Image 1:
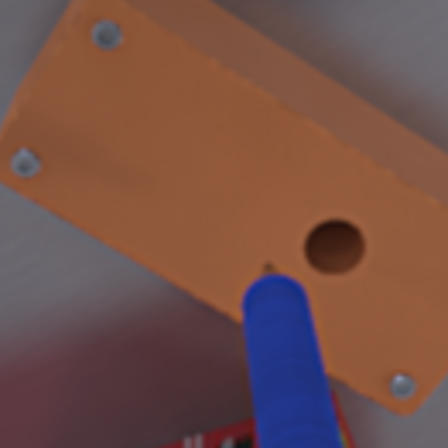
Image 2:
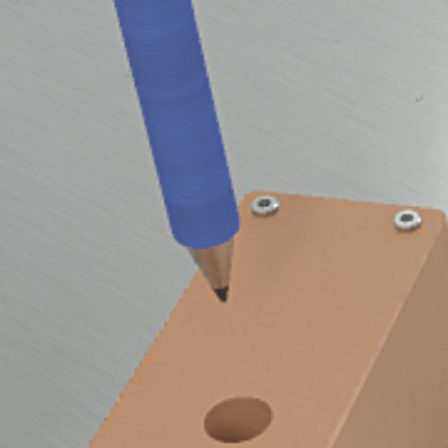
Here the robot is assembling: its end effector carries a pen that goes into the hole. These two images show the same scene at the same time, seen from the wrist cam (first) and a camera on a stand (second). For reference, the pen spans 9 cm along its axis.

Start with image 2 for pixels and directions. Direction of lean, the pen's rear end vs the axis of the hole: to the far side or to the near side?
near side
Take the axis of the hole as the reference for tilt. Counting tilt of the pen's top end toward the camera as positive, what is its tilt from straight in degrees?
2°
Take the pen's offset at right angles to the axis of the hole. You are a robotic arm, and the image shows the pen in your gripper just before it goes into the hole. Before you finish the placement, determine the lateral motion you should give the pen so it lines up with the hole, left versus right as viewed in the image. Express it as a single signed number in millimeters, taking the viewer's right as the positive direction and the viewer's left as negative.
-2.0 mm
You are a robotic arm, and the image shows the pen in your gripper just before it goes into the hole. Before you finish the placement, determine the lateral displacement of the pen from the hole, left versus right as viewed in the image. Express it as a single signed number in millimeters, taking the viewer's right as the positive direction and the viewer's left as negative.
+2.0 mm
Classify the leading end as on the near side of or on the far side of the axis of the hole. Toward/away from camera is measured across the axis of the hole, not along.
far side
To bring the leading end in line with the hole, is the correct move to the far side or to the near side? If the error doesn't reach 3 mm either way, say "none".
near side
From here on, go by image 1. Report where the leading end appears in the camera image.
[268, 265]
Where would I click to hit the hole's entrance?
[334, 247]
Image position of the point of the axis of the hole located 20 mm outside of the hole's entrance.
[346, 300]
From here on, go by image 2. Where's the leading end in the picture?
[223, 300]
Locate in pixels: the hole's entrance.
[238, 419]
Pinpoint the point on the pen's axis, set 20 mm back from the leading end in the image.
[198, 191]
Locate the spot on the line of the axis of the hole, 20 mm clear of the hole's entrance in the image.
[212, 314]
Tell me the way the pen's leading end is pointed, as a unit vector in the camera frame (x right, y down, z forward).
[0.05, 0.71, 0.70]
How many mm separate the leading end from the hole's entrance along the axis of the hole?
13.1 mm
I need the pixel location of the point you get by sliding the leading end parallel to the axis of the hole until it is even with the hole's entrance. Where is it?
[239, 368]
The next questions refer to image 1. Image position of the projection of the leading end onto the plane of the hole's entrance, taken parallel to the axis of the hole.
[264, 232]
